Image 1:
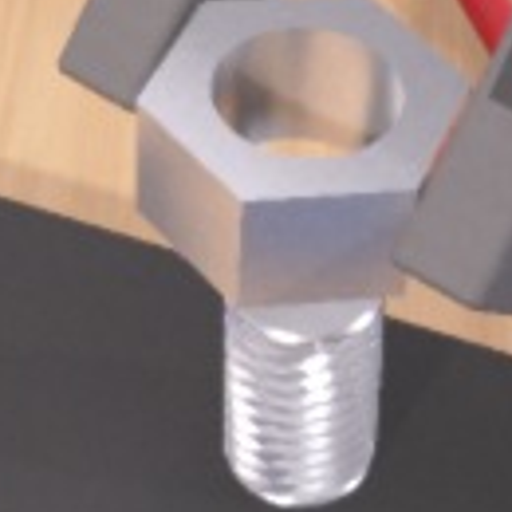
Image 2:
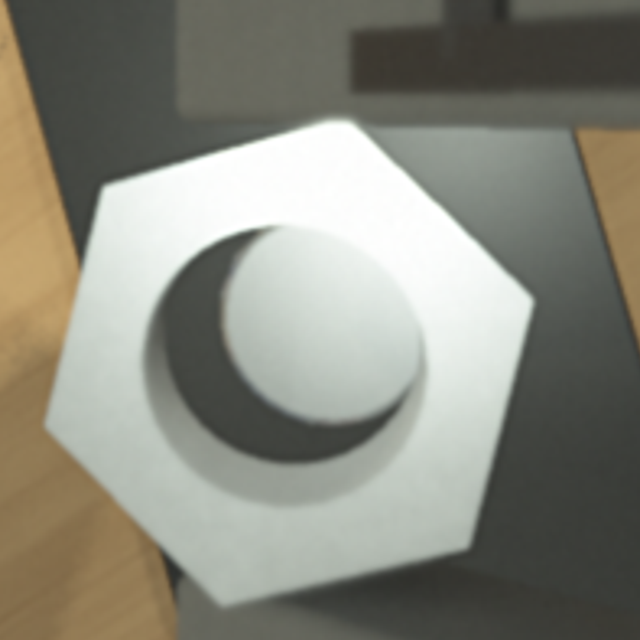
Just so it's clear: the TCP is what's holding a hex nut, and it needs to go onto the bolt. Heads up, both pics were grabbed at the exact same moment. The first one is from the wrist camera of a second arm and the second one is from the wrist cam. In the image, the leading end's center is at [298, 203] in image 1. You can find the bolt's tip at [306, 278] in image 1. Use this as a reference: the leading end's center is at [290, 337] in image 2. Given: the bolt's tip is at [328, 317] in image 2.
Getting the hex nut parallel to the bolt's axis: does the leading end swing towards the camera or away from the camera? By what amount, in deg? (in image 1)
Away, 2 degrees
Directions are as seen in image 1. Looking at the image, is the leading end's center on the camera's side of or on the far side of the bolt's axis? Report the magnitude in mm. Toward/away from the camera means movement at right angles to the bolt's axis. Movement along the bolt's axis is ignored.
Camera's side, 1.1 mm
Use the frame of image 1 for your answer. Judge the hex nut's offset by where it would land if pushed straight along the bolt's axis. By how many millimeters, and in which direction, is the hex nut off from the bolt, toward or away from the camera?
1.1 mm toward the camera
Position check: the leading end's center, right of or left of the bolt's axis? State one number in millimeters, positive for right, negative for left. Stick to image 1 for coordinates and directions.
-0.7
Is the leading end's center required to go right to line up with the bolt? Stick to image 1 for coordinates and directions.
Yes
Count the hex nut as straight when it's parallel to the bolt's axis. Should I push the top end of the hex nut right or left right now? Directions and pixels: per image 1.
Left
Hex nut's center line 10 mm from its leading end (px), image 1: [306, 93]
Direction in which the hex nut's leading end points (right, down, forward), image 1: [-0.08, 0.65, 0.76]
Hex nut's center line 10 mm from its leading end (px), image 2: [283, 364]
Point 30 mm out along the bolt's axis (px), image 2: [279, 399]
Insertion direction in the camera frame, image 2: [0.23, 0.00, 0.97]
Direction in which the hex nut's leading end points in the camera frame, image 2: [0.18, 0.00, 0.98]
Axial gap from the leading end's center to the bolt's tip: 9.0 mm
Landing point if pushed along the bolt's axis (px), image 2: [304, 318]
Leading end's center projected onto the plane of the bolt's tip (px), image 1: [296, 289]
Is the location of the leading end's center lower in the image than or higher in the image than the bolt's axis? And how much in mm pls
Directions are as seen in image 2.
Lower, 0.1 mm
